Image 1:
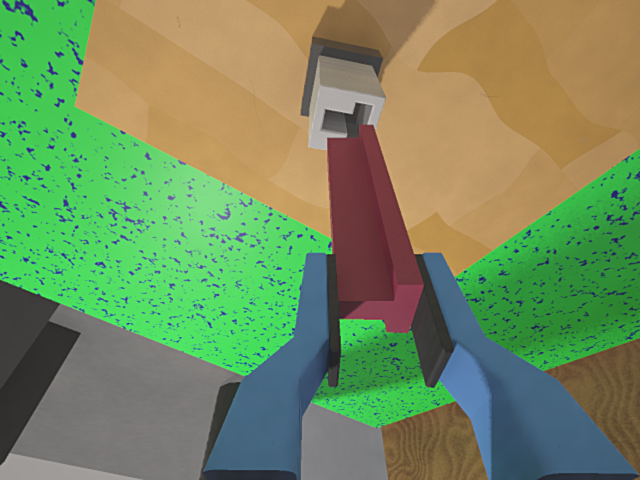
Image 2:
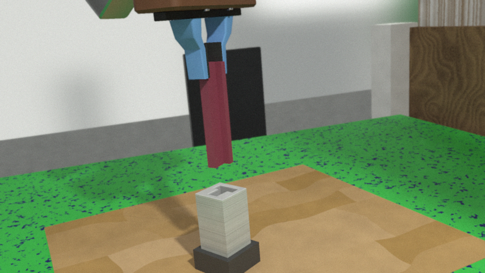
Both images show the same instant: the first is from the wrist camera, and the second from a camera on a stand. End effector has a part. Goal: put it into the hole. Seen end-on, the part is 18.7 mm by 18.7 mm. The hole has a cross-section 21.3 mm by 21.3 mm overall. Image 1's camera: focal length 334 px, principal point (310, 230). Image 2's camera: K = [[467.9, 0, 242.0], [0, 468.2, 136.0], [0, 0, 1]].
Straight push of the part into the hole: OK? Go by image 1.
Not yet. Twist the part 11 degrees clockwise, as seen from its rear end. Then push it straight in.
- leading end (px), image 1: (348, 145)
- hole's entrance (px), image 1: (345, 123)
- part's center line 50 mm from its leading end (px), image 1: (361, 219)
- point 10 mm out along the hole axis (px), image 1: (346, 132)
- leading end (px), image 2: (218, 164)
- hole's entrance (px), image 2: (220, 190)
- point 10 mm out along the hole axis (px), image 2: (219, 179)
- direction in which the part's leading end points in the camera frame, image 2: [0.08, 0.97, 0.24]
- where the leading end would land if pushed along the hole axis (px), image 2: (220, 190)
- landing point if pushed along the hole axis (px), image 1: (345, 123)
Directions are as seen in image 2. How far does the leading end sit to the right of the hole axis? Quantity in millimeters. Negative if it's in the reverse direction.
0
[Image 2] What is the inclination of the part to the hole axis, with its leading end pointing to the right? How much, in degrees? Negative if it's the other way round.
0
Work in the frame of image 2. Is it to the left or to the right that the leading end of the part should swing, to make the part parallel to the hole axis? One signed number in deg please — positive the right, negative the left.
0
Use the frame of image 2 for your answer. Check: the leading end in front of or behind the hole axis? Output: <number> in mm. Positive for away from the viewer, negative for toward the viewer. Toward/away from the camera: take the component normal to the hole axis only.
0
